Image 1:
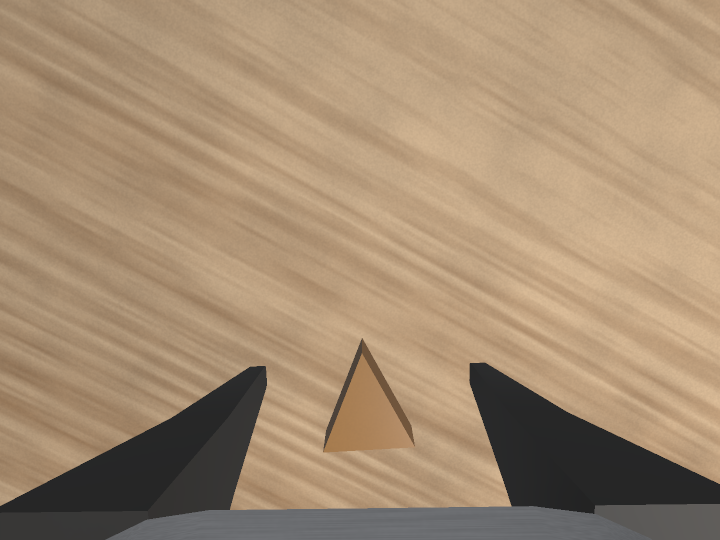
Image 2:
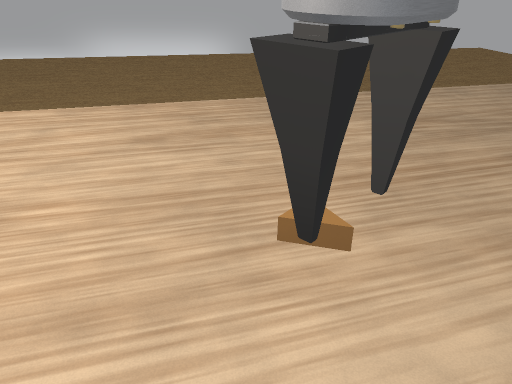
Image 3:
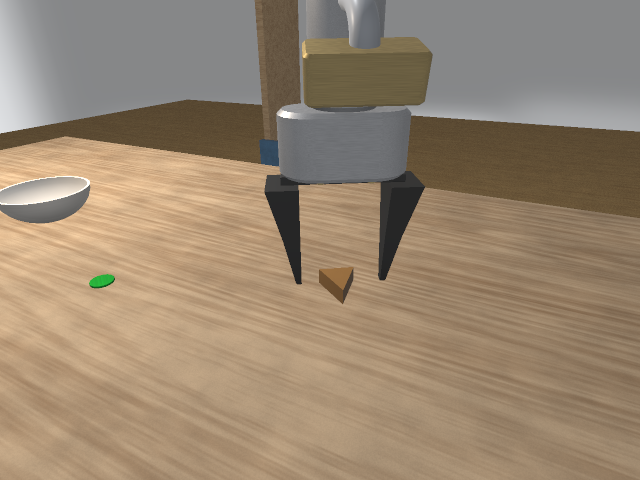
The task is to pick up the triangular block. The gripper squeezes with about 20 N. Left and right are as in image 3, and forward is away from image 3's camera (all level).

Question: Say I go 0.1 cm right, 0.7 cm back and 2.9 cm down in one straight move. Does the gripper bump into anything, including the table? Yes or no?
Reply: Yes
